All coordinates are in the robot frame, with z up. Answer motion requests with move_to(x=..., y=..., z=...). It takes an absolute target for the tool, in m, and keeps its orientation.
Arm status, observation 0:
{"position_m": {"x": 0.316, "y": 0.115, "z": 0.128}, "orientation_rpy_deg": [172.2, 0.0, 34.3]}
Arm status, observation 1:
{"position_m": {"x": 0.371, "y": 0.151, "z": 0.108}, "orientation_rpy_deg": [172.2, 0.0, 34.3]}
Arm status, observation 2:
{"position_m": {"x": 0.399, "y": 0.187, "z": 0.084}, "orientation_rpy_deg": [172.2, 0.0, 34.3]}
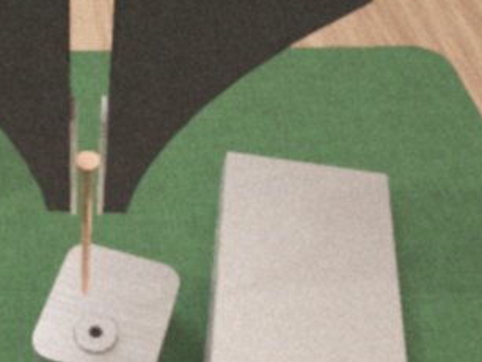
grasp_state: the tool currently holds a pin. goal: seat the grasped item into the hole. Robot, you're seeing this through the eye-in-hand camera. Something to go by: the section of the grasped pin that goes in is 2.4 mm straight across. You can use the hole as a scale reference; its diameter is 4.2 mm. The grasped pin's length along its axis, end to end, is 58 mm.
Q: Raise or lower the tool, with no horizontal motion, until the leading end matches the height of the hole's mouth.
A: move_to(x=0.399, y=0.187, z=0.069)
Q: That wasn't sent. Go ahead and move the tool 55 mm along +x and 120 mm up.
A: move_to(x=0.454, y=0.187, z=0.204)
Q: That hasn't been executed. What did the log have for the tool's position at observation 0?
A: {"x": 0.316, "y": 0.115, "z": 0.128}
